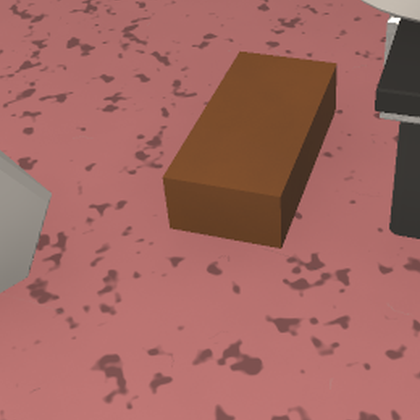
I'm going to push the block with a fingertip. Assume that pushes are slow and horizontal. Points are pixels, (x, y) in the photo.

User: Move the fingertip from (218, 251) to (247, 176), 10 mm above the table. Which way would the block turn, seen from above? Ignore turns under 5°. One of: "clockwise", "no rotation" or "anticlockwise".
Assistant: no rotation
